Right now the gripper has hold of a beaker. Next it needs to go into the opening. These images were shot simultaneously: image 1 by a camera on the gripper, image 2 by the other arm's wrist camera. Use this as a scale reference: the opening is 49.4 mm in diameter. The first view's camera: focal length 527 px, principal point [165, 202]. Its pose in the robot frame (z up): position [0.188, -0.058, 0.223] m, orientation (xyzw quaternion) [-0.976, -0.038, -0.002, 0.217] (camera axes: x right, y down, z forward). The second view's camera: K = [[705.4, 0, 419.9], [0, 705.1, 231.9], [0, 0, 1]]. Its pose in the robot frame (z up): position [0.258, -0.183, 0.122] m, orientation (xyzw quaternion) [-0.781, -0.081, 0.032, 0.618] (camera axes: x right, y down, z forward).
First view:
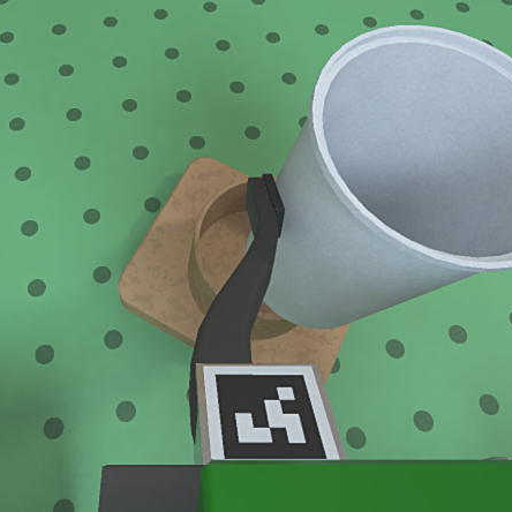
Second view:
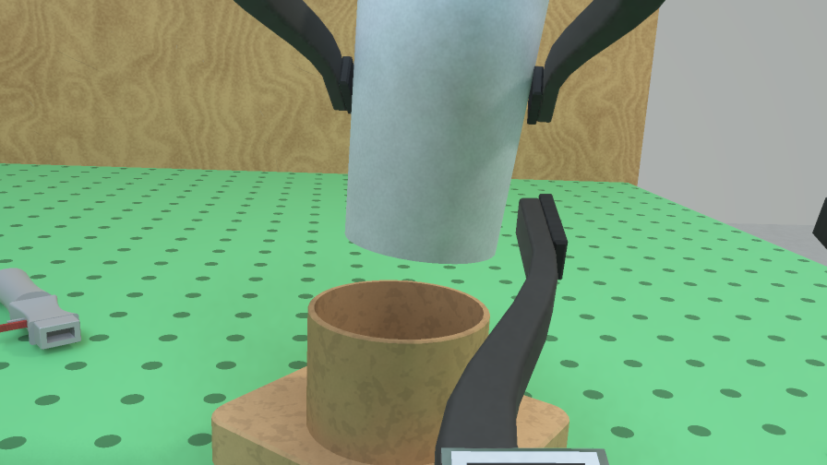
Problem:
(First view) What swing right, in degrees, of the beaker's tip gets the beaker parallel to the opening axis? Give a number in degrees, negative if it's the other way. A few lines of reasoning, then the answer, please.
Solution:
Tip at [312, 261]
50 mm back along its center line: [395, 183]
If it were straight, that would be at [377, 184]
The difference has a component of 18.4 px right
At about 4.76 px/mm, that's 18.4 / 4.76 = 3.9 mm
Its tail end leans asin(3.9 / 50) = 4° that way, so its tip points left
Answer: 4
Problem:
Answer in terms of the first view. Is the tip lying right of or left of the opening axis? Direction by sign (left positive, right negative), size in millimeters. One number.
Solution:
-6.4
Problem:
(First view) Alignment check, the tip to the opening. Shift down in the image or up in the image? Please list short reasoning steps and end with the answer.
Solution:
Tip at [312, 261], opening at [269, 243]
Gap along the axis ≈ 24.1 mm
Pushed straight in, it lands at [292, 284]
Its miss has a component of 41.0 px down in the image
Scale that way ≈ 2.81 px/mm
Offset = 41.0 / 2.81 = 14.6 mm
Answer: Up
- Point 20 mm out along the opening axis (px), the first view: [282, 220]
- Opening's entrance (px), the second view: [399, 307]
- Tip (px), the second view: [420, 240]
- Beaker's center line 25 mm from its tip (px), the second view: [433, 146]
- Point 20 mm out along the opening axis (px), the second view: [402, 240]
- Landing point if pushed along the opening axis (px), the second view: [416, 326]
